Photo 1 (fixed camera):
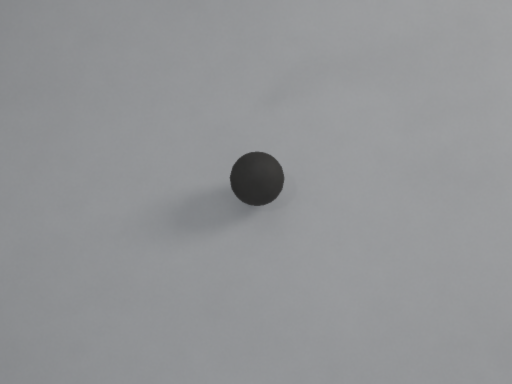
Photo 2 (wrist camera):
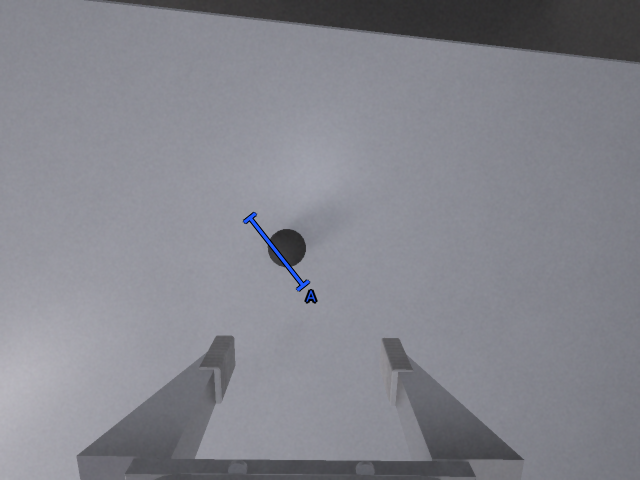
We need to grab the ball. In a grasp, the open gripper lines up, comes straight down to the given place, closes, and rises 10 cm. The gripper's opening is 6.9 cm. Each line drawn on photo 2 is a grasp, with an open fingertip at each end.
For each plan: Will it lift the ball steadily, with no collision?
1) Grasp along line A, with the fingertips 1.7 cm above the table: Yes
